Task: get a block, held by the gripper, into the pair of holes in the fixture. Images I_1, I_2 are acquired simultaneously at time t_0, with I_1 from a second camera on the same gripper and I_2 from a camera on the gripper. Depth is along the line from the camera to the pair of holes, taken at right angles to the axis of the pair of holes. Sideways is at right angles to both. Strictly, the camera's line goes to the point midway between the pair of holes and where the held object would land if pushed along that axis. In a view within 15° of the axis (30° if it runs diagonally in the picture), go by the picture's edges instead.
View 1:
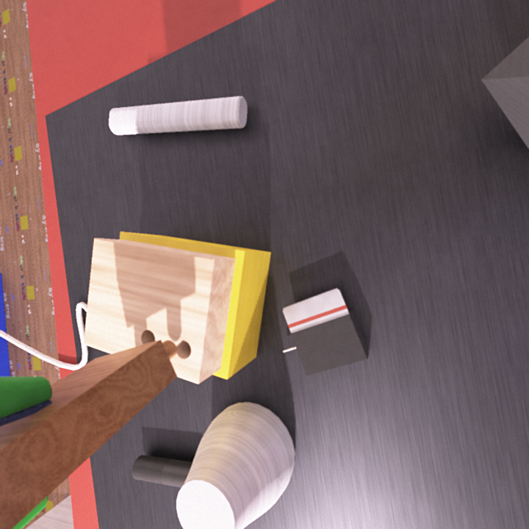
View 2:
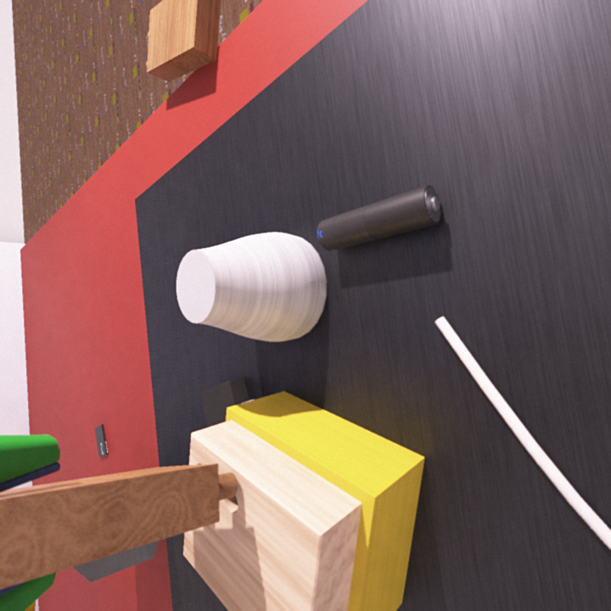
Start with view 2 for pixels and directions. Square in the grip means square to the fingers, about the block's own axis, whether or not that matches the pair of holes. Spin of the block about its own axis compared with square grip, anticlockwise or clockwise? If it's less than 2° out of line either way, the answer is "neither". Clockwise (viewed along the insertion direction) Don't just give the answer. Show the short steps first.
Across its tip, its midline runs from [214, 473] to [215, 496]
Square in the fingers, that would run from [217, 473] to [212, 495]
So it's rolled about 25° anticlockwise
=> Anticlockwise
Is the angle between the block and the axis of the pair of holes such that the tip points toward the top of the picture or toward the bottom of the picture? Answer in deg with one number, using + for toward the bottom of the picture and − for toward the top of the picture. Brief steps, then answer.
Tip at [215, 484]
50 mm back along its center line: [58, 518]
If it were straight, that would be at [54, 559]
The difference has a component of 36.5 px toward the top of the picture
At about 4.02 px/mm, that's 36.5 / 4.02 = 9.1 mm
Its tail end leans asin(9.1 / 50) = 10° that way, so its tip points toward the bottom of the picture
=> 10
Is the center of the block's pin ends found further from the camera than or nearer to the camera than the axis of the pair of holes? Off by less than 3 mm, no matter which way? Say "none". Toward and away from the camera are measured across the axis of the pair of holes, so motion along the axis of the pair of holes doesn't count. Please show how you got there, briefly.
View 2: tip at [215, 484], pair of holes at [215, 486]
View 1: tip at [154, 352], pair of holes at [165, 344]
Let g be the gap along the axis, d the offset away from view 2's camera, and s the offset downward in view 2
s ≈ -0.7 mm
In view 2 it looks -0.2 mm out along the axis: 0.88 g + 0.48 d = -0.2
In view 1 it looks 5.5 mm out along the axis: 0.67 g - 0.74 d + 0.12 s = 5.5
Solving: g = 2.6 mm, d = -5.2 mm
=> Nearer
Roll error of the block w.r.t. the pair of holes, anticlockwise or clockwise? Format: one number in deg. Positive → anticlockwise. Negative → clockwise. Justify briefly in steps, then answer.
Across its tip, its midline runs from [214, 473] to [215, 496]
Matched to the pair of holes, that would run from [217, 474] to [212, 494]
So it's rolled about 27° anticlockwise
=> 27
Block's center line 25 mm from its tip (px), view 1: [111, 383]
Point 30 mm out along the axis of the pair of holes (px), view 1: [112, 365]
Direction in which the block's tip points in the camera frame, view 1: [0.35, -0.23, 0.91]
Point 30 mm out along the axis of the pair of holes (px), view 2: [135, 524]
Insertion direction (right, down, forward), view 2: [0.67, -0.02, 0.74]
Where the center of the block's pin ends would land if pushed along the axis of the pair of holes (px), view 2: [221, 481]
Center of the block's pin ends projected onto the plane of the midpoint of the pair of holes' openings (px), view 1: [158, 350]
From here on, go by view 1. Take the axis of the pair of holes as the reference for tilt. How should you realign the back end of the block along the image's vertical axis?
Tilt it up
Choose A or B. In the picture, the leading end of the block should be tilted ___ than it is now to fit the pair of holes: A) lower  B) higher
A
